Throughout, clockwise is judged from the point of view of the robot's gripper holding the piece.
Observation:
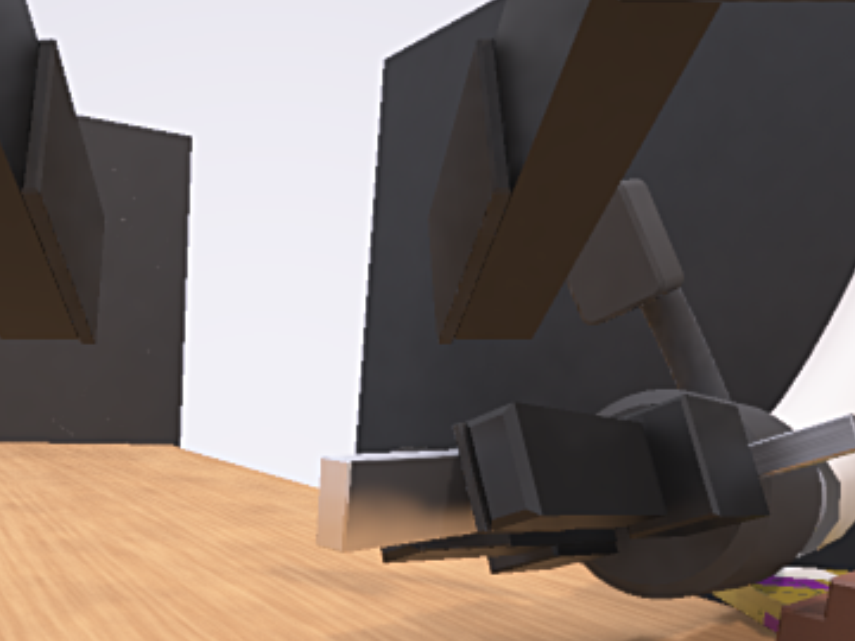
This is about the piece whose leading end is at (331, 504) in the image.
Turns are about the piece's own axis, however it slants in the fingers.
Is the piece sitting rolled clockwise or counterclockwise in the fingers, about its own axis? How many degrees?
Counterclockwise, 24.4°

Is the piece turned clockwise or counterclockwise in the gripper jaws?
Counterclockwise
